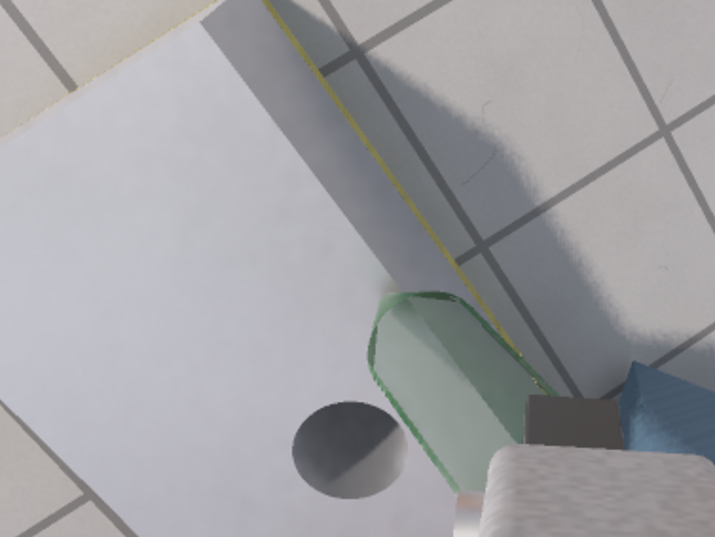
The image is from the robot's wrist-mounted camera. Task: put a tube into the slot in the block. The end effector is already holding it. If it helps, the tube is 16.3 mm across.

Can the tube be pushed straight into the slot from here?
No. Tilt the tube's back end 20 degrees to the left, pivoting on its tip. Move the tube 4.0 mm to the left and 25.7 mm further from the camera. Then guide it straight in.
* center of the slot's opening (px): [350, 451]
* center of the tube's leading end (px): [391, 305]
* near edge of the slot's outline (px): [354, 401]
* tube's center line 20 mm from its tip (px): [440, 364]
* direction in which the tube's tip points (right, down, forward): [-0.51, -0.39, 0.77]
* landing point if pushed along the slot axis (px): [391, 300]
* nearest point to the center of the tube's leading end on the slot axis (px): [350, 457]
